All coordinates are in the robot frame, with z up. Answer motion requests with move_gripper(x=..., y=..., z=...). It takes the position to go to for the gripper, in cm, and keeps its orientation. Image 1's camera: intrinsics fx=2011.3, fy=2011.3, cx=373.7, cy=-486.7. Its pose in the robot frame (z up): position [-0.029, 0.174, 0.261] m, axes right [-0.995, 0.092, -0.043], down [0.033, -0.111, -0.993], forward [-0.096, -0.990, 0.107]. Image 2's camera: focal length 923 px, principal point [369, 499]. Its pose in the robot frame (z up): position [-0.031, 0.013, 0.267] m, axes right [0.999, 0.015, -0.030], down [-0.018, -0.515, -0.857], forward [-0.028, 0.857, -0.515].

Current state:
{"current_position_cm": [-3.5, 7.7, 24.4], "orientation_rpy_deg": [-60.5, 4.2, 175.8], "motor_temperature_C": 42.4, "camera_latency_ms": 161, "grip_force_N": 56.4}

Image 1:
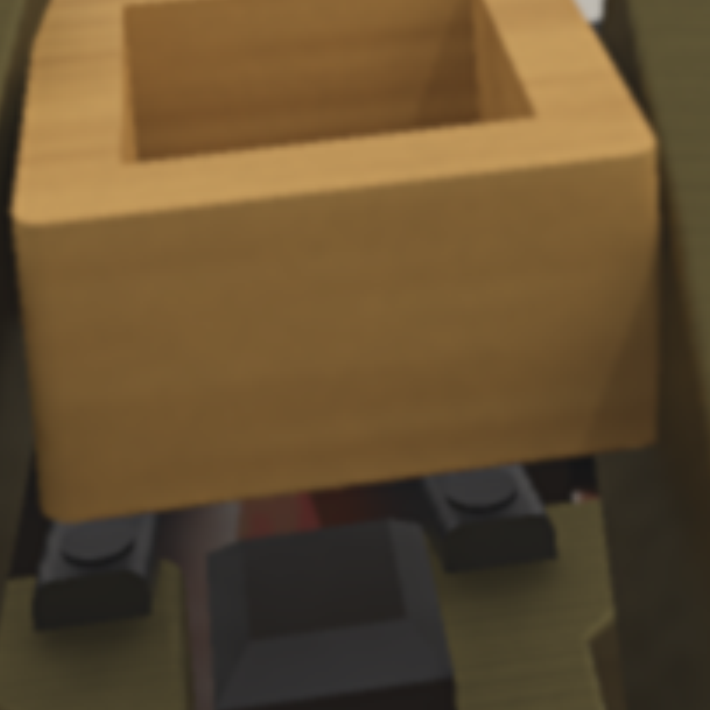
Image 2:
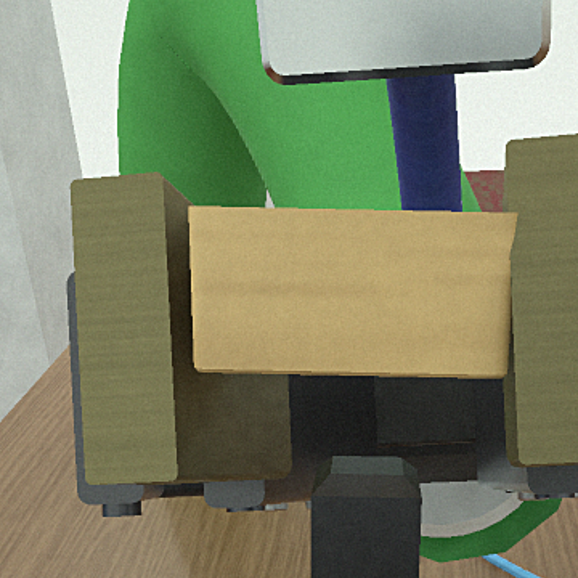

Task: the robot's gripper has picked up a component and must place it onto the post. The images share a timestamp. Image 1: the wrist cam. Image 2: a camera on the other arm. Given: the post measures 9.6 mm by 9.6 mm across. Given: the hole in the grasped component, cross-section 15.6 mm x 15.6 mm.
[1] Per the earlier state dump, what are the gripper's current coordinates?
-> [-3.5, 7.7, 24.4]

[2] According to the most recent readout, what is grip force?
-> 56.4 N

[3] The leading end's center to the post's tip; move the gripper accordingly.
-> move_gripper(x=-3.4, y=7.6, z=23.4)
